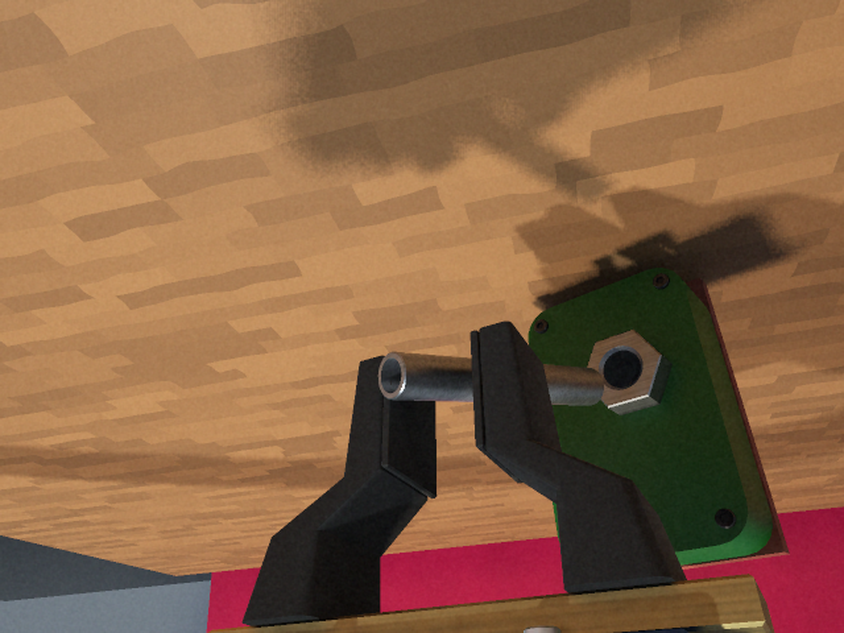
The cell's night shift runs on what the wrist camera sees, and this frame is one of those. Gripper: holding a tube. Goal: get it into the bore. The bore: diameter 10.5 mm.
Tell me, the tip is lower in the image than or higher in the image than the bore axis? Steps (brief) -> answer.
Tip at (588, 386), bore at (620, 367)
Gap along the axis ≈ 25.0 mm
Pushed straight in, it lands at (630, 413)
Its miss has a component of 47.4 px toward the bottom of the picture
Scale that way ≈ 3.62 px/mm
Offset = 47.4 / 3.62 = 13.1 mm
Answer: lower

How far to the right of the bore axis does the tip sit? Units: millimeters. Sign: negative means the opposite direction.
1.1

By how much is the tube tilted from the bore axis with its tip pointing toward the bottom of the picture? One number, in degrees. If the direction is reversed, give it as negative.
-10

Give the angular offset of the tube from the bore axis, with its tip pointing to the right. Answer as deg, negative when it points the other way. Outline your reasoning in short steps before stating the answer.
Tip at (588, 386)
50 mm back along its center line: (417, 377)
If it were straight, that would be at (466, 308)
The difference has a component of 60.3 px to the left
At about 4.6 px/mm, that's 60.3 / 4.6 = 13.1 mm
Its rear end leans asin(13.1 / 50) = 15° that way, so its tip points to the right
Answer: 15
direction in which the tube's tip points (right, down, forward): [0.79, 0.10, 0.60]
